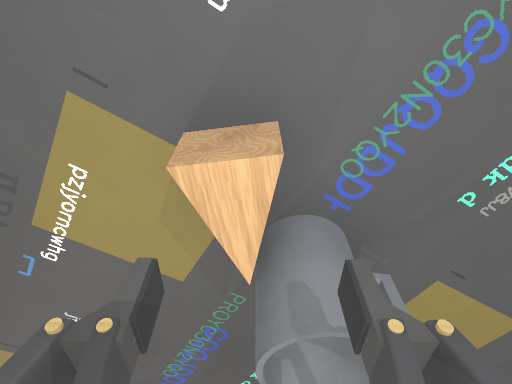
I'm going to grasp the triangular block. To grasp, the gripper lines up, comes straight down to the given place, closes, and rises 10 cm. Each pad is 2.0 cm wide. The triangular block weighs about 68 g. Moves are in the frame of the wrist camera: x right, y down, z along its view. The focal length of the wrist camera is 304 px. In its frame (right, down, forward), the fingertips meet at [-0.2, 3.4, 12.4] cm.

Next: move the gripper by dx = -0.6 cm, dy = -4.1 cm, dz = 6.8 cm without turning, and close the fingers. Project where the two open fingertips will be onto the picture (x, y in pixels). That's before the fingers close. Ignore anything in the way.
[184, 180] and [300, 181]

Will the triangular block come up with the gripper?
Yes.

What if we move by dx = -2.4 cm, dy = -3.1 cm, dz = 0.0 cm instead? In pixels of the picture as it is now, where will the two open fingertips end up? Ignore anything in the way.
[102, 198] and [282, 200]

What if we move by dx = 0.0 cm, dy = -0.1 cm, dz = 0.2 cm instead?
[163, 270] and [339, 271]
